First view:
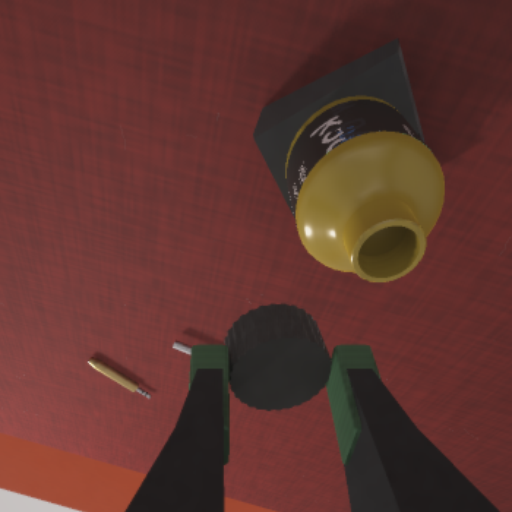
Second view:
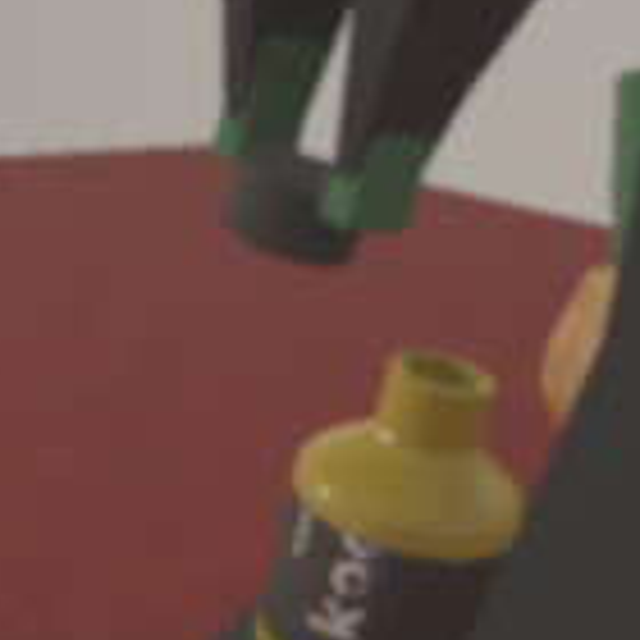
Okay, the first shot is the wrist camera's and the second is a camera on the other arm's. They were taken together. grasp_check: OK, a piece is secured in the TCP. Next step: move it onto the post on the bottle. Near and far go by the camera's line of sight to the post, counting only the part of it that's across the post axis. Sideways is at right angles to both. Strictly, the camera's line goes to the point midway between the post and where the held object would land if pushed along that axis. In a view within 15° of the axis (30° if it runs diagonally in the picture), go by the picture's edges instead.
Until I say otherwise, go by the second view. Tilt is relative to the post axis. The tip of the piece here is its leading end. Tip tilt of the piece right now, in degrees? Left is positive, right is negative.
+5°
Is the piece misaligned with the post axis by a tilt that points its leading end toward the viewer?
No
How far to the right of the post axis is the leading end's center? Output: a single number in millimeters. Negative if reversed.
-35.2
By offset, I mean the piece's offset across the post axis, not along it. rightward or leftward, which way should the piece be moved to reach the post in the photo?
rightward
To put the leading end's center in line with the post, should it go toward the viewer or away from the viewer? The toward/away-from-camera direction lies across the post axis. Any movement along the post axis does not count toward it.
Toward
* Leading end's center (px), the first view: (271, 342)
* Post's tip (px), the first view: (388, 253)
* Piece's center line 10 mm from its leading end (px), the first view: (278, 367)
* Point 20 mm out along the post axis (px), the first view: (409, 299)
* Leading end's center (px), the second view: (286, 237)
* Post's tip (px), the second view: (443, 371)
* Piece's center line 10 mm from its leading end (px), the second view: (303, 189)
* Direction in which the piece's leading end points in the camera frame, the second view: [-0.36, 0.91, 0.19]
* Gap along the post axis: 14.9 mm
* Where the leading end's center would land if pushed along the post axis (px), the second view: (267, 310)
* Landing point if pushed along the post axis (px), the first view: (267, 308)
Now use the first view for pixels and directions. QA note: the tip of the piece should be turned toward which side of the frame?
Right
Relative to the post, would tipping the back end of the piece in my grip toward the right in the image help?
No
